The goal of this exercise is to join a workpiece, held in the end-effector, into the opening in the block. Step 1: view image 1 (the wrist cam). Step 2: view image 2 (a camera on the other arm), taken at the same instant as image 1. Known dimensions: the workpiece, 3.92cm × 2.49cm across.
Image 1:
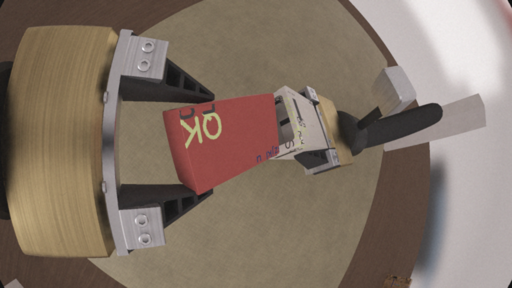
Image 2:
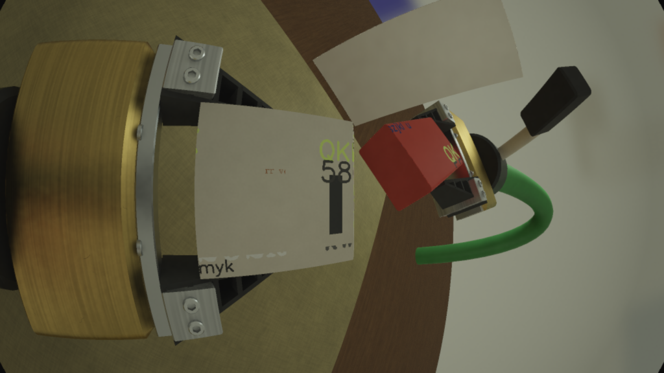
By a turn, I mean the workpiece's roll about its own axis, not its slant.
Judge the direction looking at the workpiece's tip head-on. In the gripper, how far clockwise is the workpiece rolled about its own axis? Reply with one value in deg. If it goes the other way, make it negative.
-7
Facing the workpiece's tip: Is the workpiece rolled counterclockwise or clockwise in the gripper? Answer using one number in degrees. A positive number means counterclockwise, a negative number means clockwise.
+7
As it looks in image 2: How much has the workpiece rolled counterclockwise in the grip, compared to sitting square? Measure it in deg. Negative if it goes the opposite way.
+7
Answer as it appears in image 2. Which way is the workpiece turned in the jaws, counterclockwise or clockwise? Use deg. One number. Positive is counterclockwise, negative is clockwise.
+7
